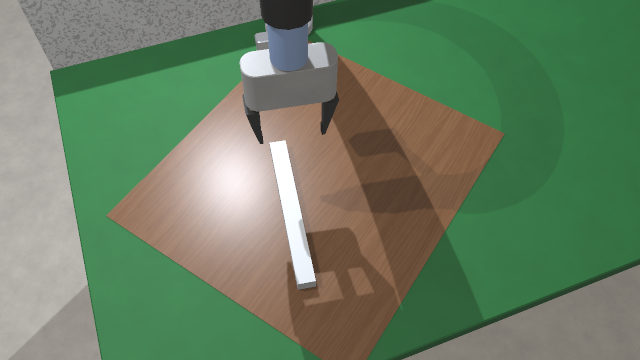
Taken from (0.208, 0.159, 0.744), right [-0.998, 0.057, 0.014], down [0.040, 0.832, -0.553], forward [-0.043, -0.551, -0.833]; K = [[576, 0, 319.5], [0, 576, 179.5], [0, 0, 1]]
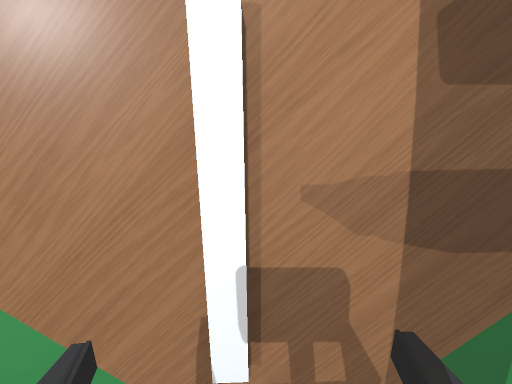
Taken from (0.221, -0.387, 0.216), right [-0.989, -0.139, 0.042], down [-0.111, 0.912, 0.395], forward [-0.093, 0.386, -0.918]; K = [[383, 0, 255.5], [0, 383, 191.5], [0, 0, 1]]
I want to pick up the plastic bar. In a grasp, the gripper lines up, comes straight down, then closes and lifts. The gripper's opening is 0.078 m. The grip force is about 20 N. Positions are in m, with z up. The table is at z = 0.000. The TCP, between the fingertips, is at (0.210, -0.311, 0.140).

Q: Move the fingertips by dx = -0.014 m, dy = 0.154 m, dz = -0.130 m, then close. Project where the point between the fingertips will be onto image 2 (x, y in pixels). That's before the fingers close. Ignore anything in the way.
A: (234, 371)

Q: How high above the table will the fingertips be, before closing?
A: 0.010 m

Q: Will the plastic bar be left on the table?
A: No.

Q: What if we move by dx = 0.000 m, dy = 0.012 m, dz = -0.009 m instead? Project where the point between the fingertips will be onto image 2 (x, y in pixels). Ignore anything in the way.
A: (239, 354)

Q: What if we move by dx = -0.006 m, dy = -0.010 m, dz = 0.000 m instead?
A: (275, 320)

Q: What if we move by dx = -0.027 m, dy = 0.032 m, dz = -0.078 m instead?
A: (289, 278)
